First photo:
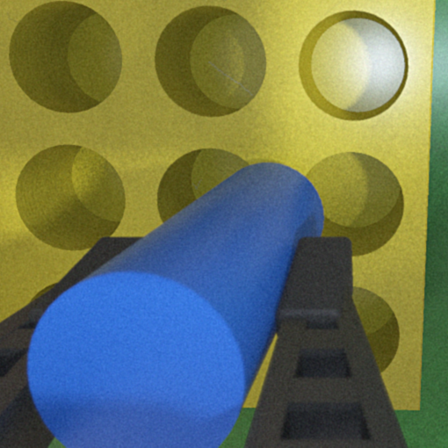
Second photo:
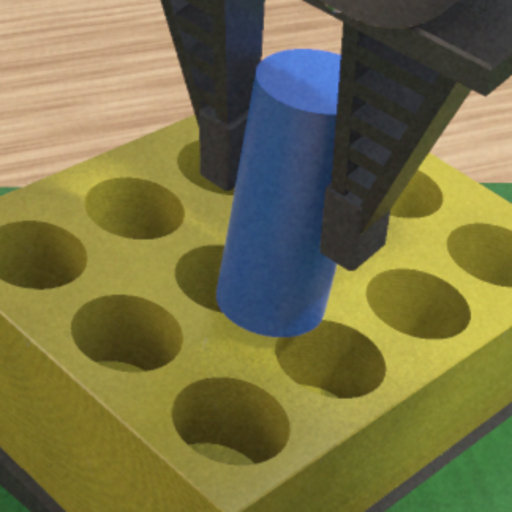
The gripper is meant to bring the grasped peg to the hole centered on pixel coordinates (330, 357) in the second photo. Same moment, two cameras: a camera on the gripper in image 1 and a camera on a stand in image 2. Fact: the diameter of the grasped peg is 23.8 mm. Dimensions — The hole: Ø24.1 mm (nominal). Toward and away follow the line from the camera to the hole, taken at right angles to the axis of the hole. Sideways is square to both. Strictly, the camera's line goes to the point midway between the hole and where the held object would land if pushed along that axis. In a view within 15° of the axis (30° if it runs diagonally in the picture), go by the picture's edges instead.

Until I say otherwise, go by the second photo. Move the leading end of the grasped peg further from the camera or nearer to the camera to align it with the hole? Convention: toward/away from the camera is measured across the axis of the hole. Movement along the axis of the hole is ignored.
Nearer
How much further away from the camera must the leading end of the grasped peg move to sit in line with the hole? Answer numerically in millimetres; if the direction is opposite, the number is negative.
-7.2
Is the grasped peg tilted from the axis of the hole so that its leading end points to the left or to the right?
Right
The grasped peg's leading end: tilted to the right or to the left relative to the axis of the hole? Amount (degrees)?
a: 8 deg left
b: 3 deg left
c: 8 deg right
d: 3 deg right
d
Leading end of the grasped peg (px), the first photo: (269, 216)
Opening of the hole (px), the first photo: (350, 204)
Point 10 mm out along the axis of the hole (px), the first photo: (347, 218)
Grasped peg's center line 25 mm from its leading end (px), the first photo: (229, 263)
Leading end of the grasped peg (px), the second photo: (270, 300)
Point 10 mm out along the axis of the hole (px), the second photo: (341, 323)
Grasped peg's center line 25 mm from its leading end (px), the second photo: (290, 208)
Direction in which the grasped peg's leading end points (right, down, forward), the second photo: [-0.08, 0.75, 0.65]
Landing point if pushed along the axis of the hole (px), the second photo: (266, 315)
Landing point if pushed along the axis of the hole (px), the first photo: (273, 210)
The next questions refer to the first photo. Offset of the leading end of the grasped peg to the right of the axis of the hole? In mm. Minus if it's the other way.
-15.1
